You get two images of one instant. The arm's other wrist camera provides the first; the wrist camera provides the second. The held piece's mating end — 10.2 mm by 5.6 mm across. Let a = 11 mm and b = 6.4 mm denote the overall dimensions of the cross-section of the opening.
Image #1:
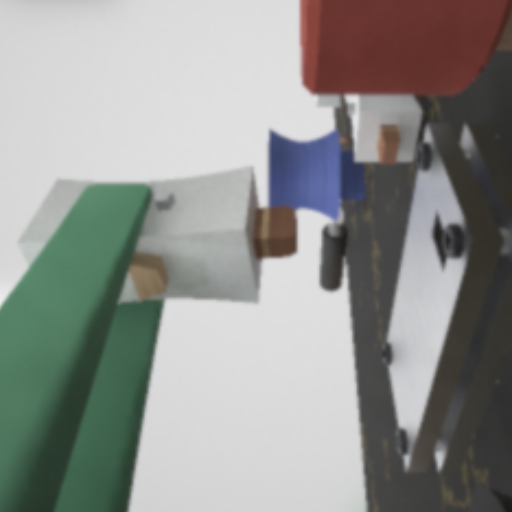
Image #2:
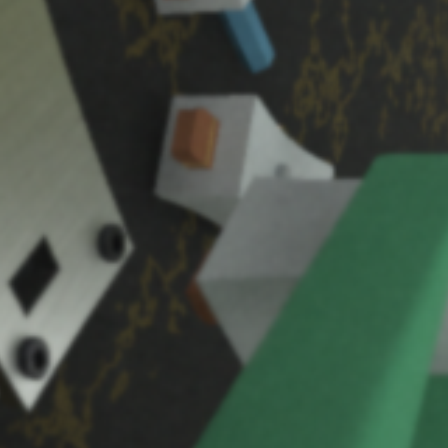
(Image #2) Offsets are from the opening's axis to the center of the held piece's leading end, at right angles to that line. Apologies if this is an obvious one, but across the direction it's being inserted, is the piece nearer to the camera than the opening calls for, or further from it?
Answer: further
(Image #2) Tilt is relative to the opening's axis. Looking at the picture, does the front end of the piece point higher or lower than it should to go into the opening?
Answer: lower
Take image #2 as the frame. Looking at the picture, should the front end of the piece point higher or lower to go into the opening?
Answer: higher
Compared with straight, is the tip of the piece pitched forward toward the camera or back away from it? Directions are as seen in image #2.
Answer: The tip is pitched back away from the camera.
